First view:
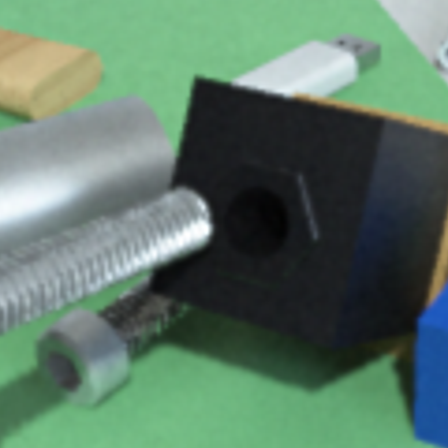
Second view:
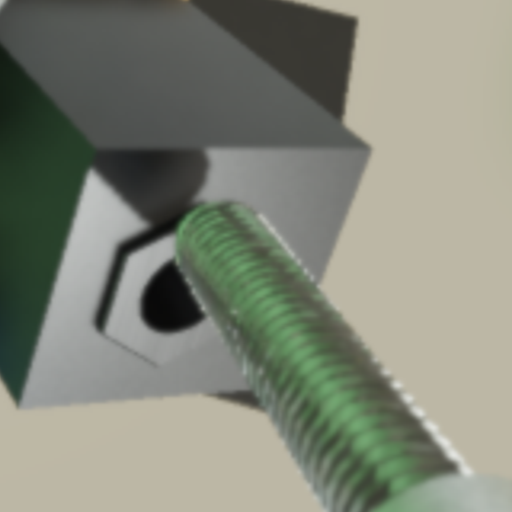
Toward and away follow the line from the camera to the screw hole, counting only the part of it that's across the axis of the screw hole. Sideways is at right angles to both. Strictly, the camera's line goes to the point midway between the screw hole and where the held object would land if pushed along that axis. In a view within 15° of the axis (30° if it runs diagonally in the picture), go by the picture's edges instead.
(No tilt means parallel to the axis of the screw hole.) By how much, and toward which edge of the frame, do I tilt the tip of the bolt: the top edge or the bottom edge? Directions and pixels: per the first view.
18° toward the bottom edge
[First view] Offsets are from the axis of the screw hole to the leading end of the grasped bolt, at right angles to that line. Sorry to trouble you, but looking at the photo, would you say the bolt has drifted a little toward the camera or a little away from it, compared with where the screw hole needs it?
away
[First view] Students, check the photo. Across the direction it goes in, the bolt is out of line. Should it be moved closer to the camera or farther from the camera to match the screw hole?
Closer
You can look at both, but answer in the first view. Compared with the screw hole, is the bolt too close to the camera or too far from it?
Too far
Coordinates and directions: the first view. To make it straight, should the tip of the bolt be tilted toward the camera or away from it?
The tip should be tilted 15° away from the camera.
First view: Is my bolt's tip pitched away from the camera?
No.
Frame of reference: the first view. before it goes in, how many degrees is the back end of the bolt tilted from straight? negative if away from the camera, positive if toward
-15°
